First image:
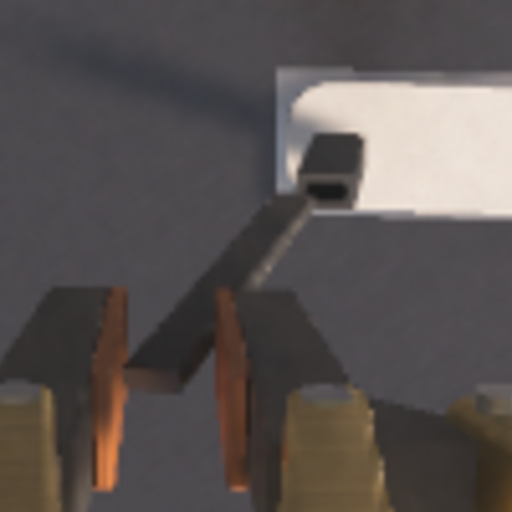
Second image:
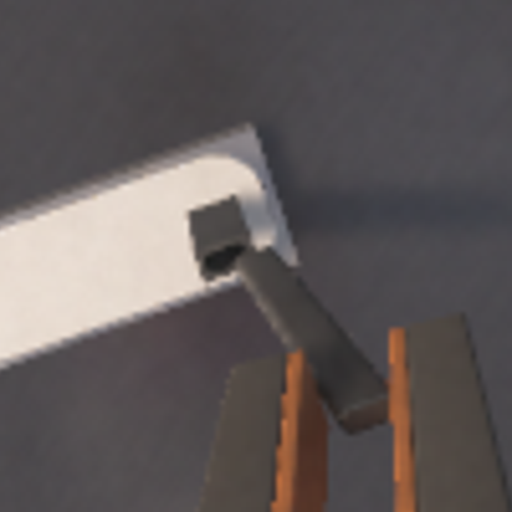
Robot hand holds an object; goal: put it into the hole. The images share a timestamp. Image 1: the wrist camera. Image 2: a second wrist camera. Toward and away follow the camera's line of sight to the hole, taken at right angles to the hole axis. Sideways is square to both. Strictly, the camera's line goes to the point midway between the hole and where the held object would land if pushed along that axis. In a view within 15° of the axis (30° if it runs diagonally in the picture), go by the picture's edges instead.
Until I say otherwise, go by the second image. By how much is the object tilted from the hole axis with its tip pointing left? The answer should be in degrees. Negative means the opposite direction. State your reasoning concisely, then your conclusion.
Tip at (255, 259)
50 mm back along its center line: (314, 337)
If it were straight, that would be at (285, 347)
The difference has a component of 30.7 px right
At about 6.83 px/mm, that's 30.7 / 6.83 = 4.5 mm
Its back end leans asin(4.5 / 50) = 5° that way, so its tip points left
Final answer: 5
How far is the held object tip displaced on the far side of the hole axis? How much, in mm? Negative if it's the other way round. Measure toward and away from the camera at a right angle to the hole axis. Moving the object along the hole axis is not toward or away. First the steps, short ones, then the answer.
The second image: tip at (255, 259), hole at (226, 258)
The first image: tip at (293, 202), hole at (324, 192)
Let g be the gap along the axis, d the offset away from the second image's camera, and s the offset to the right in the second image
s ≈ 5.1 mm
In the second image it looks 1.5 mm out along the axis: 0.26 g + 0.96 d - 0.04 s = 1.5
In the first image it looks 3.7 mm out along the axis: 0.28 g - 0.93 d + 0.26 s = 3.7
Solving: g = 7.6 mm, d = -0.3 mm
Final answer: -0.3
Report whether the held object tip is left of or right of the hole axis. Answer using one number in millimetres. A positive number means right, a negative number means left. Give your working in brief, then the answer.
Tip at (255, 259), hole at (226, 258)
Gap along the axis ≈ 7.6 mm
Pushed straight in, it lands at (251, 249)
Its miss has a component of 26.5 px right
Scale that way ≈ 5.22 px/mm
Offset = 26.5 / 5.22 = 5.1 mm
Final answer: 5.1
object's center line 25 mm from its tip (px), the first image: (261, 242)
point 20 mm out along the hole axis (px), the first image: (314, 222)
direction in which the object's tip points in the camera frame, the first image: [0.24, -0.26, 0.94]
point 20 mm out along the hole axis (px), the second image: (234, 287)
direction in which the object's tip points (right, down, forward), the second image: [-0.25, -0.31, 0.92]
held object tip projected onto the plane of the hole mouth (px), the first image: (298, 191)
